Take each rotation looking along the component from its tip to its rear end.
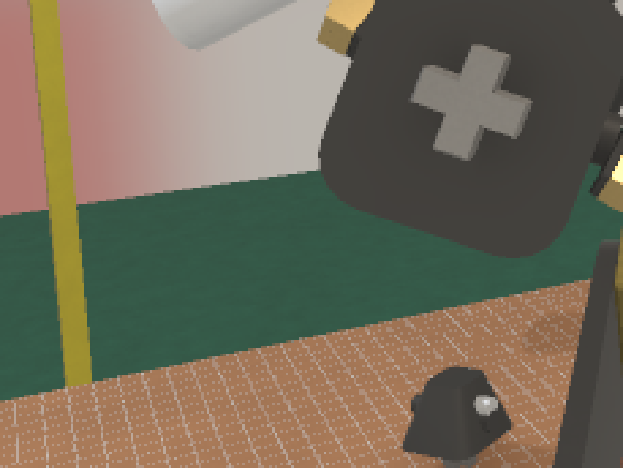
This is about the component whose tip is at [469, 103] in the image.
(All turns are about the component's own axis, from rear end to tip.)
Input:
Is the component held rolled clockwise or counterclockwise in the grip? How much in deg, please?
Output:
counterclockwise, 10°
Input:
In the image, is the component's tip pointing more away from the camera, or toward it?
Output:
toward
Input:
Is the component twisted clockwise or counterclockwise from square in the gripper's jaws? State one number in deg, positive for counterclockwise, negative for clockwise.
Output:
+10
